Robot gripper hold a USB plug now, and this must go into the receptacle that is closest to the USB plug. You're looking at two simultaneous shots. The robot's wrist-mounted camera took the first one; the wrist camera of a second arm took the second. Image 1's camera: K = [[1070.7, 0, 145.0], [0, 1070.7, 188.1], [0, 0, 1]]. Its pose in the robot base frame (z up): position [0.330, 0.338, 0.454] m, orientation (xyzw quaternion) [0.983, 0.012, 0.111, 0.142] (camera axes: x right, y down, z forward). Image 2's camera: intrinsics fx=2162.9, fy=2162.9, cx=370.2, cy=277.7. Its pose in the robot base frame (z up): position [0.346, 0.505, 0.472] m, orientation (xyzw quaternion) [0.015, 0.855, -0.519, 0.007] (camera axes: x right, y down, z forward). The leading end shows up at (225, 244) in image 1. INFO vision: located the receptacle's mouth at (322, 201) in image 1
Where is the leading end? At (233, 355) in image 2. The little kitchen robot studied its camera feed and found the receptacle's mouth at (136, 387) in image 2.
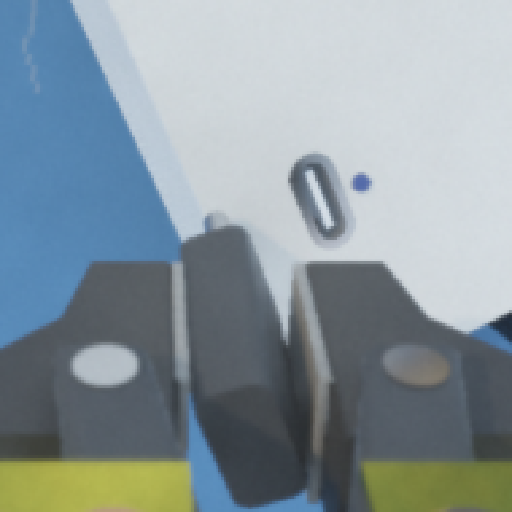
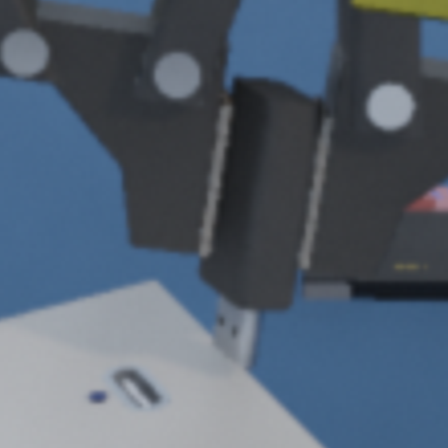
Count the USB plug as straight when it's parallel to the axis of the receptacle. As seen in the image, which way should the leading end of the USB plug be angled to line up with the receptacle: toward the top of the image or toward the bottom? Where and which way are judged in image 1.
bottom

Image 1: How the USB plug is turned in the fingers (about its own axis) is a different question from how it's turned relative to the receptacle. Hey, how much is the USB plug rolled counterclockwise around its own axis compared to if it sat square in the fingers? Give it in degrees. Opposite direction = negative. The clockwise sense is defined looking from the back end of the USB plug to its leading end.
20

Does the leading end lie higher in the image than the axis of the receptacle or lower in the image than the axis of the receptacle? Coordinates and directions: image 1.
lower

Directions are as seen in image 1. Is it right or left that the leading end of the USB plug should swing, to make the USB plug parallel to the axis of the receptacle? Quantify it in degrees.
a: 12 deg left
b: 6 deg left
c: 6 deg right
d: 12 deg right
a

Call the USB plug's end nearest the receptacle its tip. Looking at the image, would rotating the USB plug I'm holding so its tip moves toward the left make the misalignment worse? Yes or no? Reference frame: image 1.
No
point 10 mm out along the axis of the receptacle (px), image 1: (362, 233)
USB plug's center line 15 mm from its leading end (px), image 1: (237, 335)
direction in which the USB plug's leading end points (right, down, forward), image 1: [0.00, -0.47, 0.88]
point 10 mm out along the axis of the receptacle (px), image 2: (128, 304)
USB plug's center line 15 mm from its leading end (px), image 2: (255, 221)
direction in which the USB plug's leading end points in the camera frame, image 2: [-0.17, 0.95, 0.26]
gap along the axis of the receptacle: 1 mm
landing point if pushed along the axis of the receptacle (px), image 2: (234, 365)
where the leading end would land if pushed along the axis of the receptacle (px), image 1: (222, 240)
